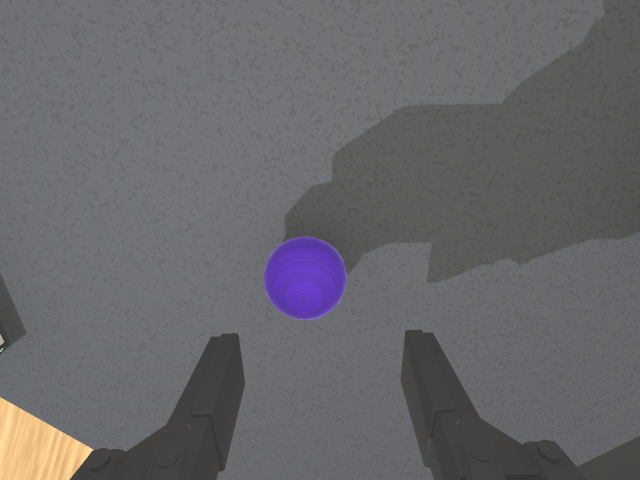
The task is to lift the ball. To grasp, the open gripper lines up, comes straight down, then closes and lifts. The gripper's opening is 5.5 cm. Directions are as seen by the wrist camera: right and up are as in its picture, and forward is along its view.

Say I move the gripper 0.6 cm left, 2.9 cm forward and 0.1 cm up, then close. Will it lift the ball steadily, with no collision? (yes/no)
no

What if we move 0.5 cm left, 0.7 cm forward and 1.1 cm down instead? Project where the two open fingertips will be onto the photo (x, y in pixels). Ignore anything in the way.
(233, 383) and (384, 380)

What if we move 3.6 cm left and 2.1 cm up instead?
(136, 297) and (297, 294)

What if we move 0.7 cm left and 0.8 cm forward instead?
(226, 352) and (377, 349)

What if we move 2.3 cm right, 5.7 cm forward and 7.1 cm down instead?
(313, 462) and (422, 460)

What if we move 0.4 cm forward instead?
(244, 355) and (399, 352)
